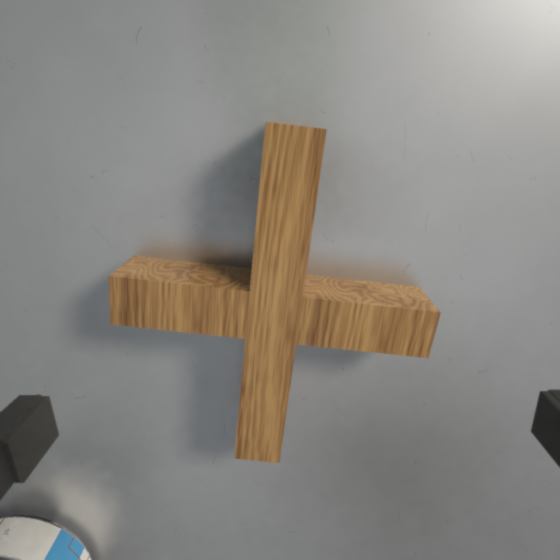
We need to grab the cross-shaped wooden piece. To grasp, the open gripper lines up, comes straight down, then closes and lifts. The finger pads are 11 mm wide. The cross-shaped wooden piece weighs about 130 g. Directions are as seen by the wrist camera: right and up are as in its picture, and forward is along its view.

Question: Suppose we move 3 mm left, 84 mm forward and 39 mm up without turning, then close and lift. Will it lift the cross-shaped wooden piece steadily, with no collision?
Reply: No

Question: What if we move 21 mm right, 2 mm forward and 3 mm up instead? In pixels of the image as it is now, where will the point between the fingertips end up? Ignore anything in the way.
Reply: (383, 398)

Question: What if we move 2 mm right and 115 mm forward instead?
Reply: (288, 338)

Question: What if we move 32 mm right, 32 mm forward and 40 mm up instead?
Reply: (394, 242)

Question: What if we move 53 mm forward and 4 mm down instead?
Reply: (287, 375)

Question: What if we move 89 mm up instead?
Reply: (291, 8)

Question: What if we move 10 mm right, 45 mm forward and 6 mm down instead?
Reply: (317, 388)
